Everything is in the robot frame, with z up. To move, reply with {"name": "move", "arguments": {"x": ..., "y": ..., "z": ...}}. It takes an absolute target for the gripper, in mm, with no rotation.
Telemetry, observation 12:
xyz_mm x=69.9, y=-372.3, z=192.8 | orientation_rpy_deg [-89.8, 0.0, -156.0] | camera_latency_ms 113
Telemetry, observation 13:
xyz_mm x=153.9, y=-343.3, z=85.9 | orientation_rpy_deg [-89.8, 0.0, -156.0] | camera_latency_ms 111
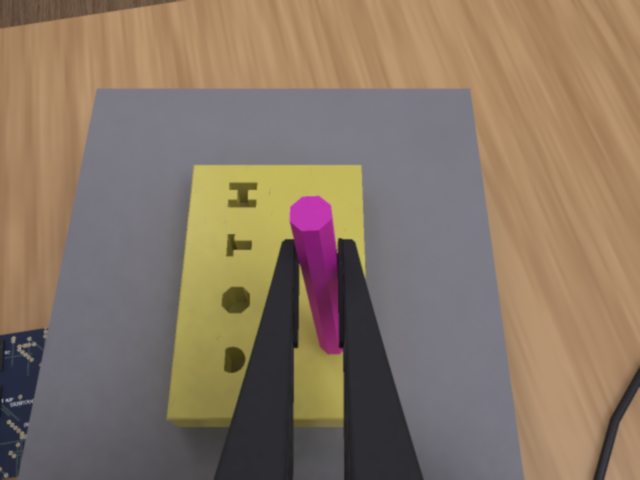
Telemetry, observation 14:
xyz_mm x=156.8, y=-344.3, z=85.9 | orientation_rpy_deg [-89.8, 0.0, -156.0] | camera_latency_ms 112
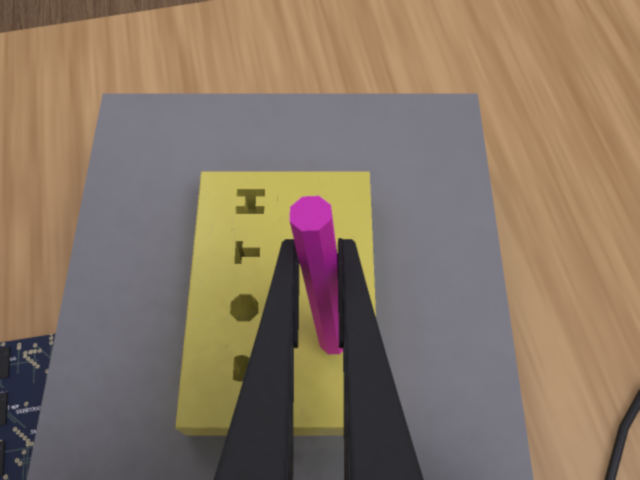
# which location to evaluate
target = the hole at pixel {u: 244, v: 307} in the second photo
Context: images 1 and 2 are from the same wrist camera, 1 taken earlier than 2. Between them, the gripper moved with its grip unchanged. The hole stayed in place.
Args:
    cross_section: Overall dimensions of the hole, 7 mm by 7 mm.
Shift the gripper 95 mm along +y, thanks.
{"name": "move", "arguments": {"x": 156.8, "y": -249.3, "z": 85.9}}
